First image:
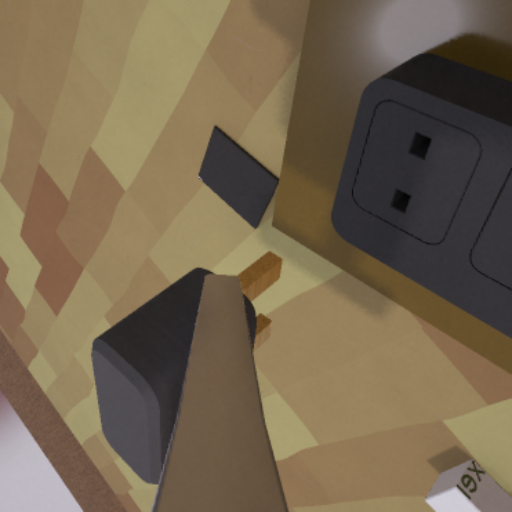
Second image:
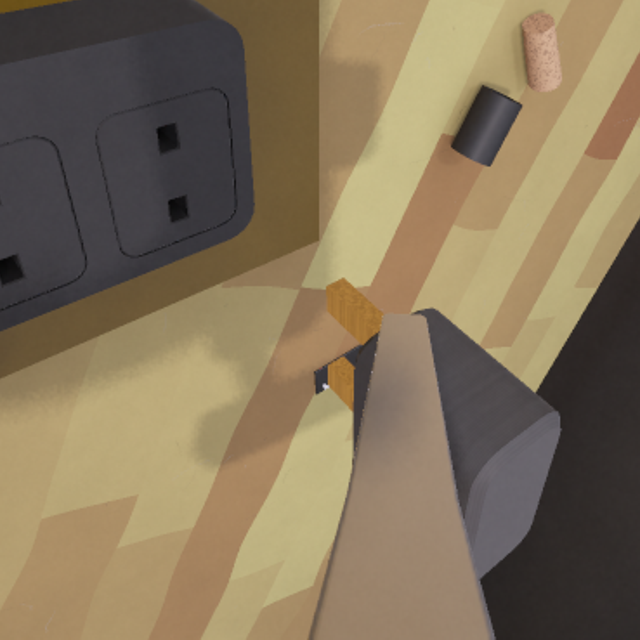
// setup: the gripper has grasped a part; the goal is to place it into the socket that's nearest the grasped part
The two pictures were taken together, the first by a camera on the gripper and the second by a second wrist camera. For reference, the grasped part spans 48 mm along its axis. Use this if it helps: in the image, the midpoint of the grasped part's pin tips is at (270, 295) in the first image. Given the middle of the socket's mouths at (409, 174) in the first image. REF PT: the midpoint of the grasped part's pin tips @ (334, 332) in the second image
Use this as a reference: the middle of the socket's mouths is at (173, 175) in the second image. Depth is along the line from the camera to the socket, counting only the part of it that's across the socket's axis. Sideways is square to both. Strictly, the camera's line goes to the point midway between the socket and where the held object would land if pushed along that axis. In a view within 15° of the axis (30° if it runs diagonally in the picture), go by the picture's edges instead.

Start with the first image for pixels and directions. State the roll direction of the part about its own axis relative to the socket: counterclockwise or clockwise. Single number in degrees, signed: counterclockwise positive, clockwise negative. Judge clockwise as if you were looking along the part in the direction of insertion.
1
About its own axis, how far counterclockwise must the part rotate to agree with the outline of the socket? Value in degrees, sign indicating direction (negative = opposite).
-1
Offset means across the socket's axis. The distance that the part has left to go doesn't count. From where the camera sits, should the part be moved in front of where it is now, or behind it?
in front
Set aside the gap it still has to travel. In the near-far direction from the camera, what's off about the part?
It's too far from the camera.
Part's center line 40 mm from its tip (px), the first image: (150, 396)
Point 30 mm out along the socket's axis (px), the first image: (360, 216)
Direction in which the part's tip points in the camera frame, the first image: [0.69, -0.43, 0.58]
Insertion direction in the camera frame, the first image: [0.69, -0.43, 0.58]
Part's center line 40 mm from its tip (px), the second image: (476, 476)
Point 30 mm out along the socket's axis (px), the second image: (231, 234)
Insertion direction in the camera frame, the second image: [-0.62, -0.50, 0.60]
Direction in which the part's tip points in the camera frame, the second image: [-0.63, -0.50, 0.60]
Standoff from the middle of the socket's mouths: 71.2 mm
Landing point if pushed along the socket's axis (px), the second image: (173, 169)
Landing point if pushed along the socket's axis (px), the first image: (407, 178)
